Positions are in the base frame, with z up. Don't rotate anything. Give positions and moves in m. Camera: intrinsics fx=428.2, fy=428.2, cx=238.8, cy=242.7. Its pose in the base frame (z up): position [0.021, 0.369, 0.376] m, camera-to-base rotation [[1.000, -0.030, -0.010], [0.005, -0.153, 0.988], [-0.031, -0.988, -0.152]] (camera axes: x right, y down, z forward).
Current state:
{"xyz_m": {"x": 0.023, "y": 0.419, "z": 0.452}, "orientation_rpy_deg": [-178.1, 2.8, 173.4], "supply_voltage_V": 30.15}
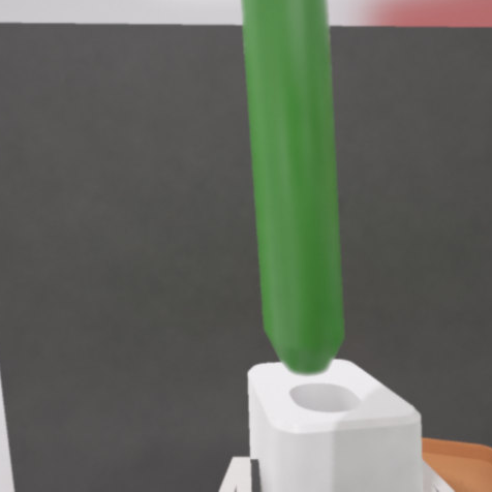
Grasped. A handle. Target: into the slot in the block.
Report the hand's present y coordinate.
0.419 m

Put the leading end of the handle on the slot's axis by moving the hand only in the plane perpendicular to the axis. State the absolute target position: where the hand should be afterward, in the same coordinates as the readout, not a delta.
{"x": 0.031, "y": 0.452, "z": 0.447}

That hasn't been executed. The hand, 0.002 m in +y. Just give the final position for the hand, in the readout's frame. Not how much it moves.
{"x": 0.023, "y": 0.421, "z": 0.452}
